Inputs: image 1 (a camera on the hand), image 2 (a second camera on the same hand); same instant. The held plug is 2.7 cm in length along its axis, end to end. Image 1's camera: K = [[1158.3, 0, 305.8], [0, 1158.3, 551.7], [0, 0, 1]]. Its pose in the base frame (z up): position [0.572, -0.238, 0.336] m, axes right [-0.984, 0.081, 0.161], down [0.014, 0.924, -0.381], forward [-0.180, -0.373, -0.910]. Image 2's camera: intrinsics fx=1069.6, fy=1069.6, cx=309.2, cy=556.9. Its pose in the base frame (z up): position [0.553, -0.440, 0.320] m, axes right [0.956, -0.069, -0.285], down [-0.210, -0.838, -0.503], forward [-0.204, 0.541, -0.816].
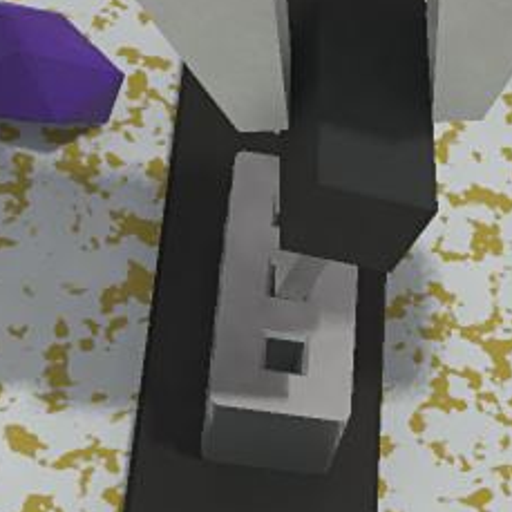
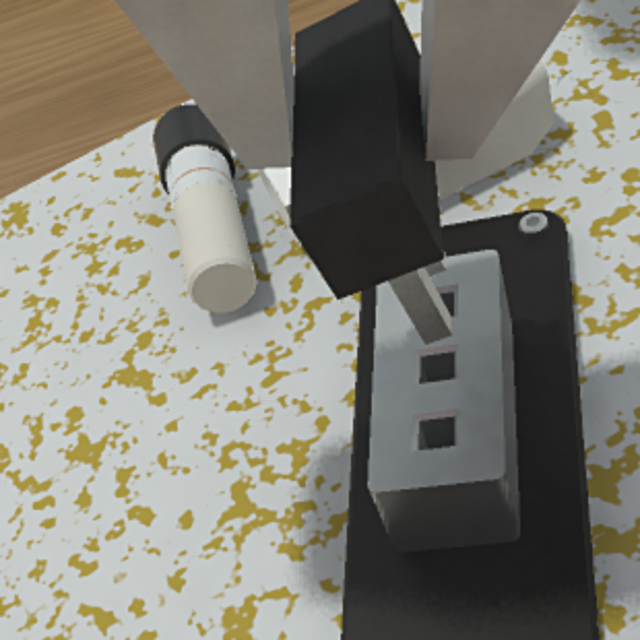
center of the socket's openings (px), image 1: [290, 280]
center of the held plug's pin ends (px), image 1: [288, 203]
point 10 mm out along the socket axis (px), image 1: [301, 235]
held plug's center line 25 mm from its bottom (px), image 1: [366, 64]
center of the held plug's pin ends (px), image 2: [432, 265]
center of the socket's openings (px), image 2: [436, 364]
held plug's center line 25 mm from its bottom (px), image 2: [350, 113]
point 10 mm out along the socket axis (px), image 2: [422, 317]
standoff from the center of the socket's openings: 0.0176 m
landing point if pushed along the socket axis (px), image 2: [455, 353]
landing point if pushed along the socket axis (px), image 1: [269, 285]
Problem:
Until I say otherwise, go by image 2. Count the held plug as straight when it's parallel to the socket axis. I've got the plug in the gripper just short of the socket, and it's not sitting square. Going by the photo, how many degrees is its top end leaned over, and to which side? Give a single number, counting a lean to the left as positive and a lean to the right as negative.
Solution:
10.5°
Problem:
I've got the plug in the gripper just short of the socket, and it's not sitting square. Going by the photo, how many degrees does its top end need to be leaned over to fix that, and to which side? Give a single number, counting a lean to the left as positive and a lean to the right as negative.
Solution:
-10.5°
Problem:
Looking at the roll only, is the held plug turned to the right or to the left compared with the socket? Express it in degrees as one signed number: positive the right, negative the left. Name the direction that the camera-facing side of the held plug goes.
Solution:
4.5
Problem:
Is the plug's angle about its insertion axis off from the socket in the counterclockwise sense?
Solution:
Yes.
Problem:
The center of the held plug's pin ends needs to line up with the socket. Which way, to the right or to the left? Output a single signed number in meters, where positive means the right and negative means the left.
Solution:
-0.0031
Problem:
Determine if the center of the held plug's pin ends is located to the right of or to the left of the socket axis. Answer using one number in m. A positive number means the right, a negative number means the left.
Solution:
0.0031
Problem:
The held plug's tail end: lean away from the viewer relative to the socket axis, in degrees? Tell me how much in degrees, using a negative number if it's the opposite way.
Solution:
4.0
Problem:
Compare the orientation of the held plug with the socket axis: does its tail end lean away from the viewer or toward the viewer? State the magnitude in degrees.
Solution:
away, 4.0°
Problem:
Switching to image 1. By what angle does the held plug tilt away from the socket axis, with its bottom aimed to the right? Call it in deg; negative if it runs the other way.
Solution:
-11.2
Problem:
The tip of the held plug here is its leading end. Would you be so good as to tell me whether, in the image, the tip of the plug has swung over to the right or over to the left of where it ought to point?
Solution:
It has swung 11.2° over to the left.
